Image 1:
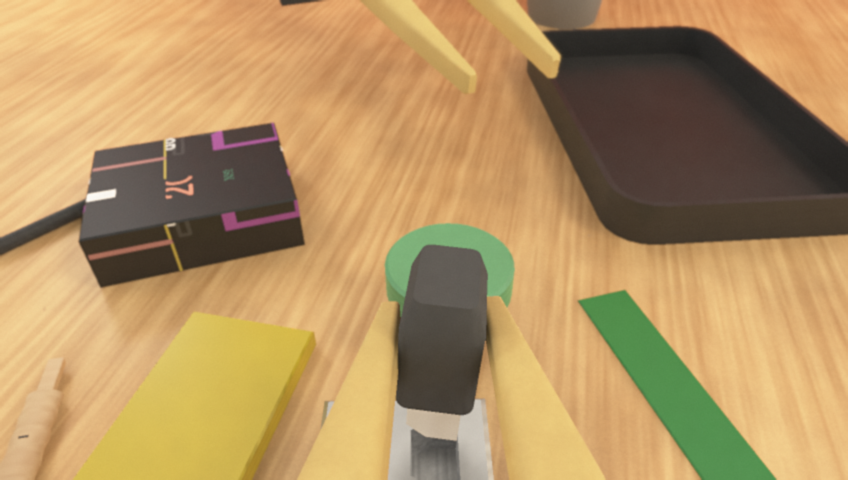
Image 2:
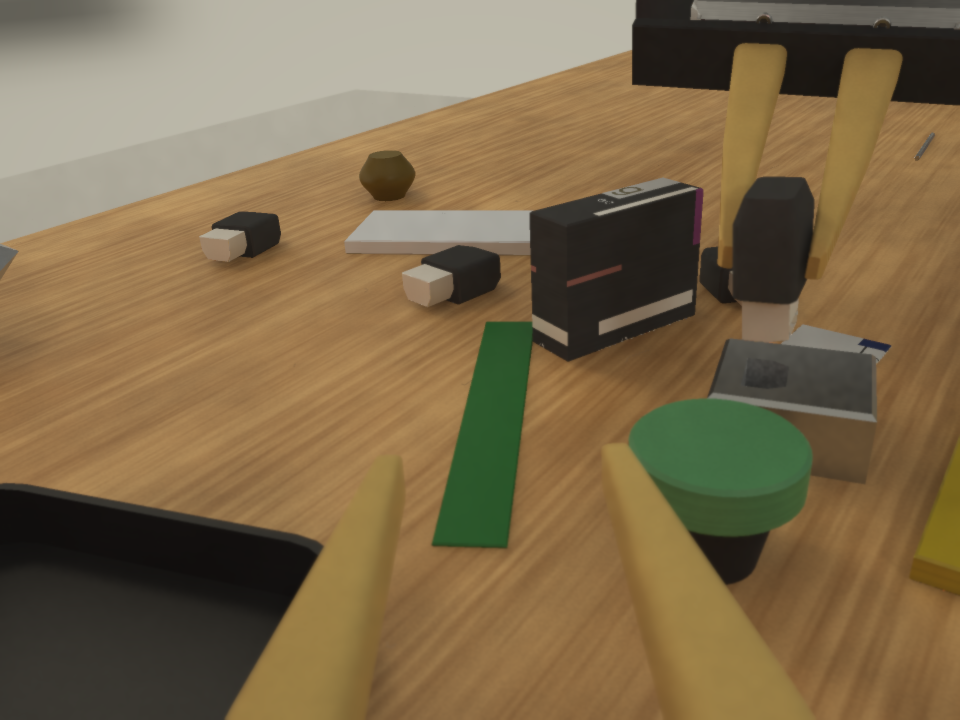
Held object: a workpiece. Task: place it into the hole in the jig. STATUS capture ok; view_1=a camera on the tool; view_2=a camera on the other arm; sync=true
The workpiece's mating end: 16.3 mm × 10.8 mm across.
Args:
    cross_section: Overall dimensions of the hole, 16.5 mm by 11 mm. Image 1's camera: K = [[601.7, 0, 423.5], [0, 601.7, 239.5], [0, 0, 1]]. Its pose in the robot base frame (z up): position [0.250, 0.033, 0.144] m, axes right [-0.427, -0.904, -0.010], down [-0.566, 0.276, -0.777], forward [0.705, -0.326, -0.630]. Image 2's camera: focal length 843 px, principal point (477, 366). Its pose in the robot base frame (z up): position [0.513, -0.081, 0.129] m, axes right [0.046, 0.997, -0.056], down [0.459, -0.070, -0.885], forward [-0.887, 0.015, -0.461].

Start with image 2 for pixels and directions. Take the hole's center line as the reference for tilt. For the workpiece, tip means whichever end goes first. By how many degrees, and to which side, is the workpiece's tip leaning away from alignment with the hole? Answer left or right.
4 degrees, right
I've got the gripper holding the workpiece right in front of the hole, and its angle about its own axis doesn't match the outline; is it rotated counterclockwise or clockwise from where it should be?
It's rotated 7° clockwise from where it should be.
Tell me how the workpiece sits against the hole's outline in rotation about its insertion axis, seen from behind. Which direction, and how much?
Clockwise, 7 degrees
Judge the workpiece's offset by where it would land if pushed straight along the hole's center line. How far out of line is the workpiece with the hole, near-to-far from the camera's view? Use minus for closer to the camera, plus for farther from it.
-2.2 mm
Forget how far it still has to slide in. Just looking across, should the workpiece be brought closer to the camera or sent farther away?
farther away
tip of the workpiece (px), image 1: (434, 405)
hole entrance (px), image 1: (434, 451)
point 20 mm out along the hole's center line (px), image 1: (434, 398)
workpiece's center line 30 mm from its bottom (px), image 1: (445, 303)
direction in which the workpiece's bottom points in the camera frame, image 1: [-0.06, 0.80, 0.60]
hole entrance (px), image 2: (765, 373)
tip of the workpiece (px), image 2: (771, 328)
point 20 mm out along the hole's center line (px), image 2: (773, 304)
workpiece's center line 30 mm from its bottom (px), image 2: (774, 216)
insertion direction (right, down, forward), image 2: [0.06, 0.89, 0.46]
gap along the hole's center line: 14.3 mm
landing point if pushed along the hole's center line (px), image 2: (765, 377)
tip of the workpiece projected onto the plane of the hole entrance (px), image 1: (434, 443)
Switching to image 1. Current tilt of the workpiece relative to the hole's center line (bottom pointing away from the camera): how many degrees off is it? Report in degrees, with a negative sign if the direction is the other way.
-2
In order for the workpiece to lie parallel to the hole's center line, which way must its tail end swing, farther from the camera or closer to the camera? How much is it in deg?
closer, 2°
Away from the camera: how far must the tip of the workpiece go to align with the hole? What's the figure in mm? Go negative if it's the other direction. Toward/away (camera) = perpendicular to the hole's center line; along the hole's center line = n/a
-2.2
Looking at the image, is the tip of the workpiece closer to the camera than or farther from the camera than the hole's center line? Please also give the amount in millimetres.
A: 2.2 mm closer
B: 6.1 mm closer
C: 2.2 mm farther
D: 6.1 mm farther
C
